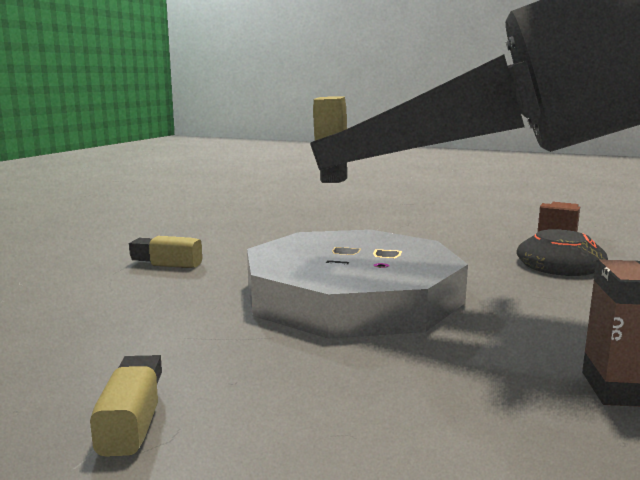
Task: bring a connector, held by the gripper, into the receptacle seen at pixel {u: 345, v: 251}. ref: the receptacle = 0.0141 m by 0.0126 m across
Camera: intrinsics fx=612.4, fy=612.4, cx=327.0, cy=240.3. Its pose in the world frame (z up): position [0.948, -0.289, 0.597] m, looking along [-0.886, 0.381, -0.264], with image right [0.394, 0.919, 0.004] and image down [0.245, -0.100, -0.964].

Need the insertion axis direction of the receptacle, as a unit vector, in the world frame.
[0.00, 0.00, -1.00]
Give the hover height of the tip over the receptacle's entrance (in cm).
4.16 cm
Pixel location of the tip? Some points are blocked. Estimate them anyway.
(333, 180)
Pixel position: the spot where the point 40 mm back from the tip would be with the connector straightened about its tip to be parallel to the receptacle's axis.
(333, 104)
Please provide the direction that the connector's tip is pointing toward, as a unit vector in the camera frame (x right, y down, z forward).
[0.05, 0.95, 0.30]
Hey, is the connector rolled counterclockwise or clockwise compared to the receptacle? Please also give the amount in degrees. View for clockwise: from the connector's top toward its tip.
0 deg
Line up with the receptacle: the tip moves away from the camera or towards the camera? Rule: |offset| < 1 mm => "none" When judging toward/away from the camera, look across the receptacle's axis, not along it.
Away
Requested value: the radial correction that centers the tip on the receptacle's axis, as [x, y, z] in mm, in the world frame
[-4.2, 9.9, 0.0]
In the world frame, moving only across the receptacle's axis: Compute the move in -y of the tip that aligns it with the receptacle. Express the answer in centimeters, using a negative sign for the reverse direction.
-0.99
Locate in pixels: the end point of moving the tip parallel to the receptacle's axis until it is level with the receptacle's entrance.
(332, 254)
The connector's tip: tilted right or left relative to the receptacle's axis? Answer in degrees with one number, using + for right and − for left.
3
